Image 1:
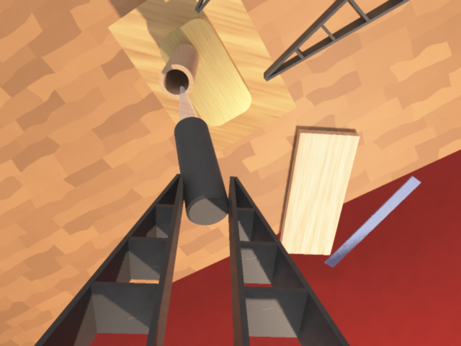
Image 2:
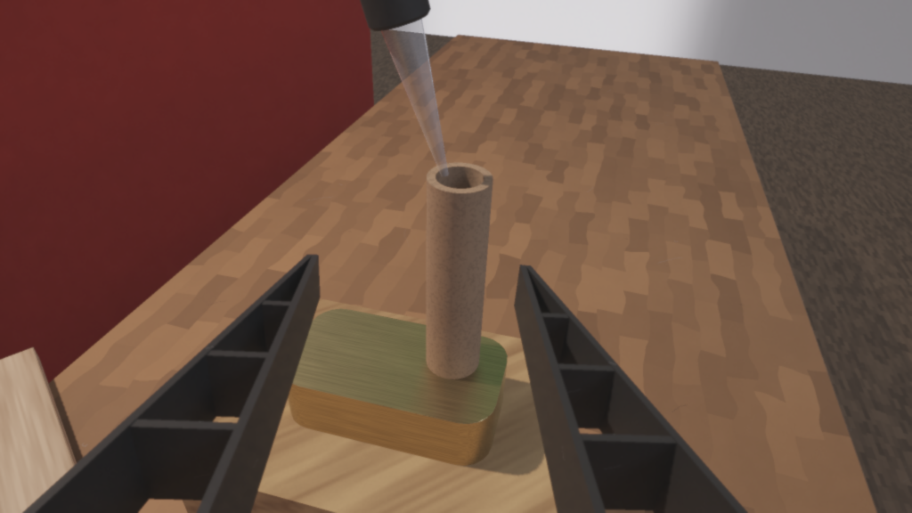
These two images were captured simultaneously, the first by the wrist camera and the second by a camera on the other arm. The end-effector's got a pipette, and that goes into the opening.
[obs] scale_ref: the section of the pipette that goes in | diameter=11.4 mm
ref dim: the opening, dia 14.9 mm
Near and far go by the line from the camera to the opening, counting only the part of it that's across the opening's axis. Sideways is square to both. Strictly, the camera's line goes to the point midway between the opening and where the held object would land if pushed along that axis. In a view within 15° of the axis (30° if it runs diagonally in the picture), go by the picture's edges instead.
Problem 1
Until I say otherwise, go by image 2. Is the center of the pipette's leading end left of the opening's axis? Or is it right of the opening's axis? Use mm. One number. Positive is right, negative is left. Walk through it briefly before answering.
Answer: Tip at (444, 175), opening at (459, 177)
Gap along the axis ≈ 0.5 mm
Pushed straight in, it lands at (444, 176)
Its miss has a component of 15.0 px left
Scale that way ≈ 3.31 px/mm
Offset = 15.0 / 3.31 = 4.5 mm
So: -4.5

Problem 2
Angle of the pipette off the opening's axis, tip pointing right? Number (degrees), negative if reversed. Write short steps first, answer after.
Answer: Tip at (444, 175)
30 mm back along its center line: (416, 77)
If it were straight, that would be at (447, 75)
The difference has a component of 30.5 px left
At about 3.67 px/mm, that's 30.5 / 3.67 = 8.3 mm
Its rear end leans asin(8.3 / 30) = 16° that way, so its tip points right
So: +16

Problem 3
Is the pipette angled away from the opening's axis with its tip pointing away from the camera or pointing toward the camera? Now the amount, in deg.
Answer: toward, 2 deg
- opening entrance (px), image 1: (176, 82)
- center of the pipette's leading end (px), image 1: (182, 87)
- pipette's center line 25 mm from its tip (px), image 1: (186, 109)
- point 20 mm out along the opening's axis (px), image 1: (172, 91)
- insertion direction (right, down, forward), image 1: [-0.03, -0.46, 0.89]
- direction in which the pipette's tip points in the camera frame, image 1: [-0.20, -0.64, 0.74]
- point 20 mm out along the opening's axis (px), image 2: (462, 113)
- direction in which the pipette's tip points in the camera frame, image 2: [0.25, 0.82, 0.52]
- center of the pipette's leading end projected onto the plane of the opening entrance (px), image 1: (182, 87)
